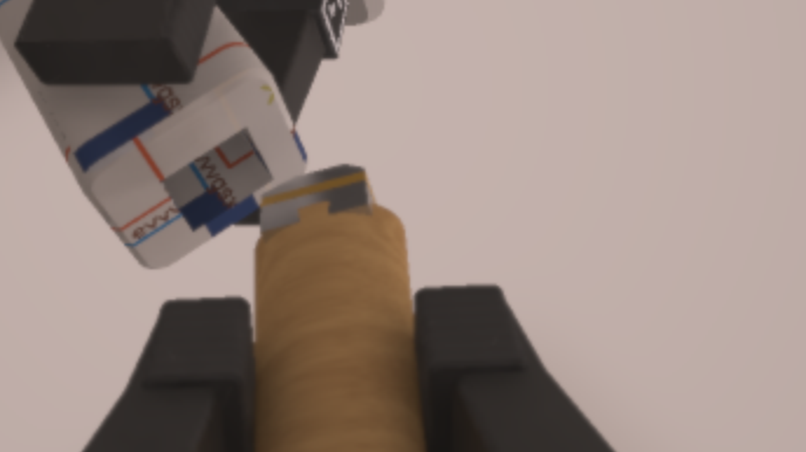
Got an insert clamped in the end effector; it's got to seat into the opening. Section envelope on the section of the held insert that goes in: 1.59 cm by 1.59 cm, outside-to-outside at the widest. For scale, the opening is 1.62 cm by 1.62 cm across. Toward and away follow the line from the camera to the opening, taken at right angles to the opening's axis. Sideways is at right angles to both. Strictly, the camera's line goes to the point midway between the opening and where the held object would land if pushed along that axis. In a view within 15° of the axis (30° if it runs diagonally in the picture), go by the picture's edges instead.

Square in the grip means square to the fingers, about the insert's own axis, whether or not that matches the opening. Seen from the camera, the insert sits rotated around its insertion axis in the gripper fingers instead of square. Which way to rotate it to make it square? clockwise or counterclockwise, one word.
clockwise
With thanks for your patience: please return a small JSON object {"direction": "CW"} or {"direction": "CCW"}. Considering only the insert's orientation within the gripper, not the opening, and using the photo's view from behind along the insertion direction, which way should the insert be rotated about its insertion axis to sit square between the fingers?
{"direction": "CW"}
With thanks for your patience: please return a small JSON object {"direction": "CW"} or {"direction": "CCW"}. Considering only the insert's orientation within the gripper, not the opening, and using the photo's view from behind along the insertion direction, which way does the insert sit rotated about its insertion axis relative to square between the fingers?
{"direction": "CCW"}
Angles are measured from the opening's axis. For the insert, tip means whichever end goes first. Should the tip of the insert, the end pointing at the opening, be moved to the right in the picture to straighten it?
No
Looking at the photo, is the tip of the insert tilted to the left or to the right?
To the right.
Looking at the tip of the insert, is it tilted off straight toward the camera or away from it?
Away
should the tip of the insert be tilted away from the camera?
no
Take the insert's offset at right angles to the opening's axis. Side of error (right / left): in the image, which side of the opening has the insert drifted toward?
Right
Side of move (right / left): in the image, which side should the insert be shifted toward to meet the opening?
Left
